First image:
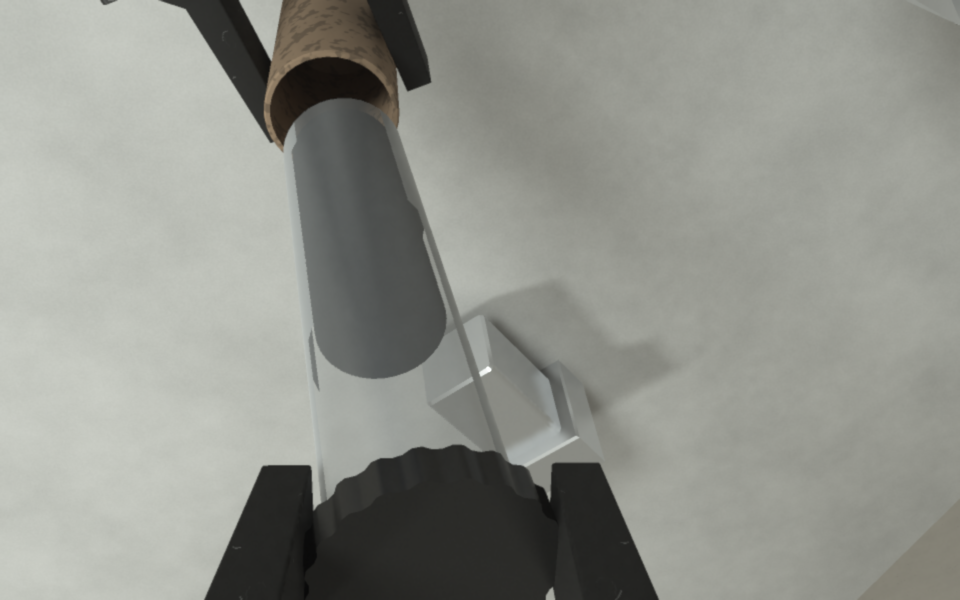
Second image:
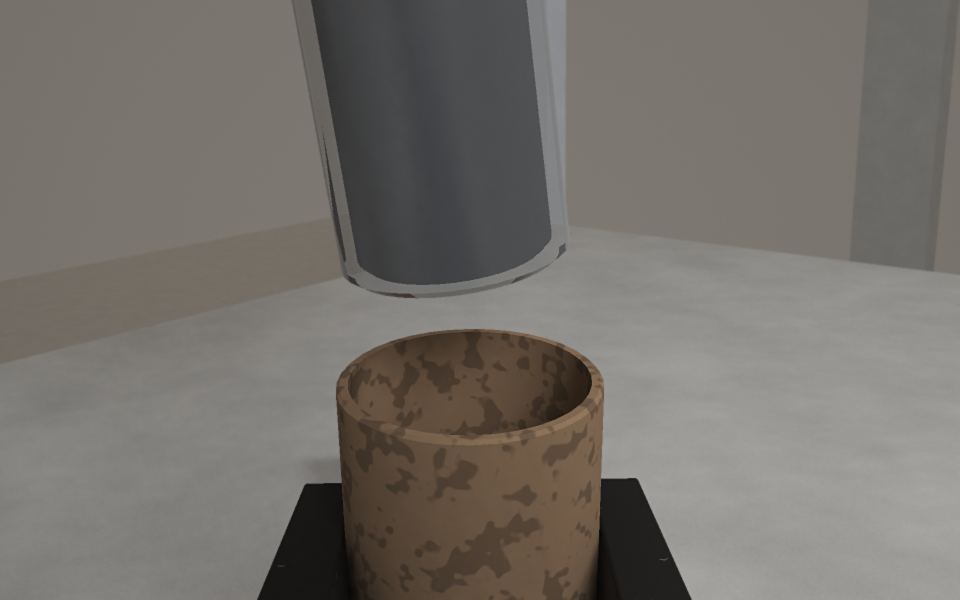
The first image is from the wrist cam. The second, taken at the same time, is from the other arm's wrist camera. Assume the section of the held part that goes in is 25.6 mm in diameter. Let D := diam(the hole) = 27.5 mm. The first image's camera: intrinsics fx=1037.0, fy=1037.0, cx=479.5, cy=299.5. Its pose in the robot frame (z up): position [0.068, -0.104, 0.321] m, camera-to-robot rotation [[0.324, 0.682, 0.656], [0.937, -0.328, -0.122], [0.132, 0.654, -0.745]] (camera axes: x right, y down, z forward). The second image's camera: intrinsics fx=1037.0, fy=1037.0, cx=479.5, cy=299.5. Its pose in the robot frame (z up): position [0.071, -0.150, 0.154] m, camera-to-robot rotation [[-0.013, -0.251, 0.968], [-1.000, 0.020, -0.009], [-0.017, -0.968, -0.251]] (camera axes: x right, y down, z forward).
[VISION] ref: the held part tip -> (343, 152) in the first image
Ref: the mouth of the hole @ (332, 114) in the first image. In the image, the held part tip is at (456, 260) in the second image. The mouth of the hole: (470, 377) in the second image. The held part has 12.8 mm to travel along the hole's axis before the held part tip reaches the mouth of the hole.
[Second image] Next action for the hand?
Swing the held part's rear end 6.7 degrees right, pivoting on its tip. Move the held part 1 mm right and 3 mm closer to the camera. Then push it straight in.

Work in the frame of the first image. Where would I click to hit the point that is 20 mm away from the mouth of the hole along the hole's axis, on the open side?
(329, 156)

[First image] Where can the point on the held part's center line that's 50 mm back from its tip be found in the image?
(369, 272)

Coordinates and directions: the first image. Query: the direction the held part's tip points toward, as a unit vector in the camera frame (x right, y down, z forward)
[-0.20, -0.54, 0.82]

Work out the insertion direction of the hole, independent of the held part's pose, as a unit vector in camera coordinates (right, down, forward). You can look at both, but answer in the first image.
[-0.09, -0.58, 0.81]

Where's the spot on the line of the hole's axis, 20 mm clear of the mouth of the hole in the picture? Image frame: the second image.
(467, 206)

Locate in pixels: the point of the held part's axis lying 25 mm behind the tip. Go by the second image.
(424, 32)

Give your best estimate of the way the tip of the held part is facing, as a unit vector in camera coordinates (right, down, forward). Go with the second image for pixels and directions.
[0.13, 0.93, 0.35]

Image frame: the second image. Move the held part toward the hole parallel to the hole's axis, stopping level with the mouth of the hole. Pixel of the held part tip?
(458, 365)

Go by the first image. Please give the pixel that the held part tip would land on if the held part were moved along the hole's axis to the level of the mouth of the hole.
(343, 125)
